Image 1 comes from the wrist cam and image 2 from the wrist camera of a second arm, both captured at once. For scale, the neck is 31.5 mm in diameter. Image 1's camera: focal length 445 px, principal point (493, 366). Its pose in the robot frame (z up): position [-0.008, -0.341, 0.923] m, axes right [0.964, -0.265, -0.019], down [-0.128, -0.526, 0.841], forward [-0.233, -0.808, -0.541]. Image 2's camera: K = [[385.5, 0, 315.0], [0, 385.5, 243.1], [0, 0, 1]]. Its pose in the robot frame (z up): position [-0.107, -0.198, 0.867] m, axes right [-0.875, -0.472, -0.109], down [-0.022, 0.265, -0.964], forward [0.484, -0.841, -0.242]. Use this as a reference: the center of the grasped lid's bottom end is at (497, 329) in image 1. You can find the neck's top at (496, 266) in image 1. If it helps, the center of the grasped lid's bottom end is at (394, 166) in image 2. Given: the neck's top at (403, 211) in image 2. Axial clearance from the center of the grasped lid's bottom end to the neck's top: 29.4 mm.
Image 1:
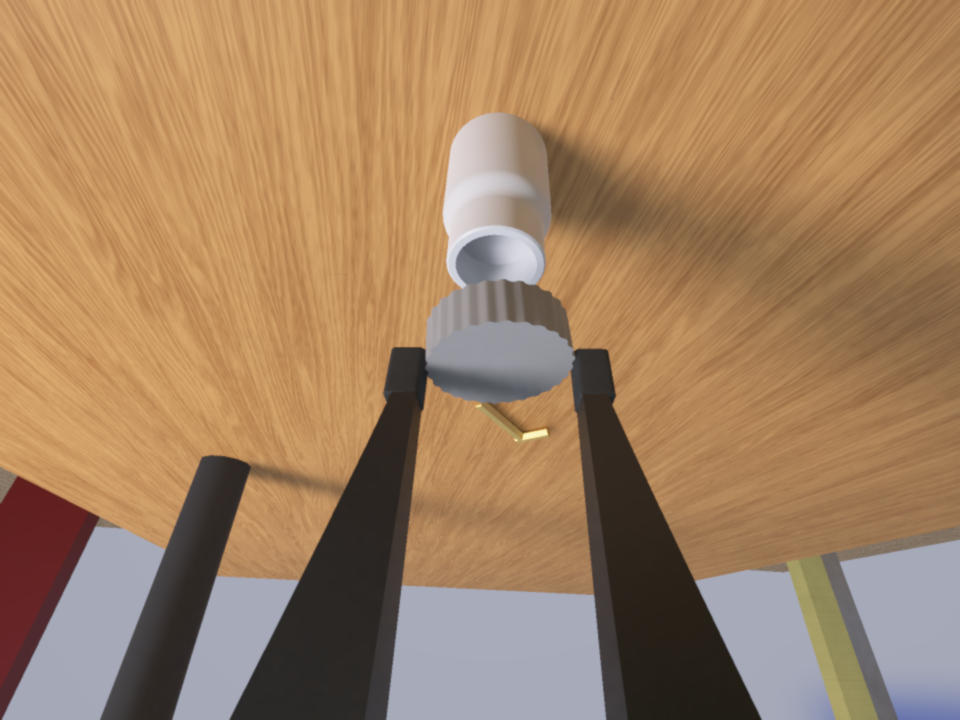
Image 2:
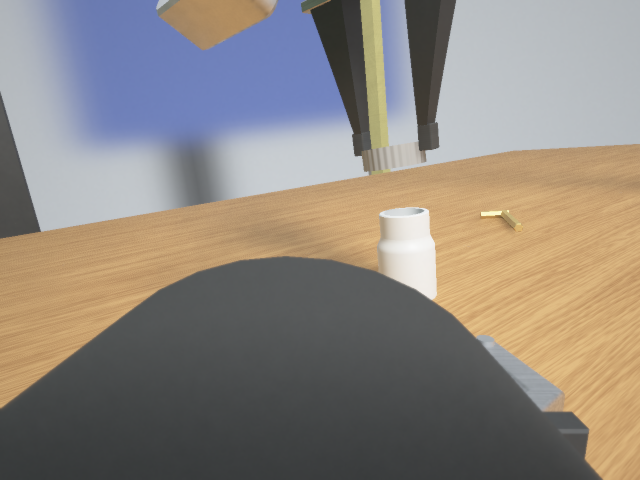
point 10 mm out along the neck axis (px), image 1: (495, 290)
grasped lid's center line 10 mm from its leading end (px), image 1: (499, 359)
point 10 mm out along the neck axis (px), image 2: (402, 196)
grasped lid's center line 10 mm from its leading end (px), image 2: (392, 150)
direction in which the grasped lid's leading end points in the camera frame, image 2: [0.16, 0.97, 0.20]
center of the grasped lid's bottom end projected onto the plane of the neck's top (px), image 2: (397, 213)
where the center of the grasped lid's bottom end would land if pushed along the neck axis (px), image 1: (498, 252)

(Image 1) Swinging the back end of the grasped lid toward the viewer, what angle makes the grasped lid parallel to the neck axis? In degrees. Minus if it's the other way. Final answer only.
0

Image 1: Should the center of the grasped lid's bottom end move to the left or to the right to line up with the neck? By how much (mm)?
left, 0.8 mm

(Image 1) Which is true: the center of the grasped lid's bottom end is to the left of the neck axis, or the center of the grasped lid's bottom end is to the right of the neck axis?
right

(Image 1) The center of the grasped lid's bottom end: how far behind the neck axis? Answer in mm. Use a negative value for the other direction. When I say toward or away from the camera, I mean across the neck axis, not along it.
-6.0

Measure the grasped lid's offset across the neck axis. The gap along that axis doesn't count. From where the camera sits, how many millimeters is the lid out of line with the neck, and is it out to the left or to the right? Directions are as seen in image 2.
3.8 mm, to the left

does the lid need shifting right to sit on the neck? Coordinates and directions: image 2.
yes
